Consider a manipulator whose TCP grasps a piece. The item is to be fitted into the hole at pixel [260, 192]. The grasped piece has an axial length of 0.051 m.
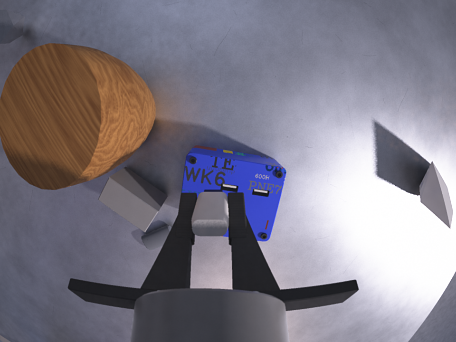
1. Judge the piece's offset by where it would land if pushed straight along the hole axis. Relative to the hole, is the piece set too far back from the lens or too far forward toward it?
Too far forward toward the lens, 11.9 mm.
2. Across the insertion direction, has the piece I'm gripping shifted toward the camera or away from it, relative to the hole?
It has shifted toward the camera.
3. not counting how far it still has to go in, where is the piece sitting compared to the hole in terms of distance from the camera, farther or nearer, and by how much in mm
nearer, 11.9 mm
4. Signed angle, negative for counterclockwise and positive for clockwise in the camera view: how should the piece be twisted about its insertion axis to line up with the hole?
9.9°
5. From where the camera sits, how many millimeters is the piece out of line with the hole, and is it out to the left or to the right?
31.9 mm, to the left
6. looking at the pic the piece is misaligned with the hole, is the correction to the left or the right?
to the right
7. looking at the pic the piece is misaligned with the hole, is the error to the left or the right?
to the left
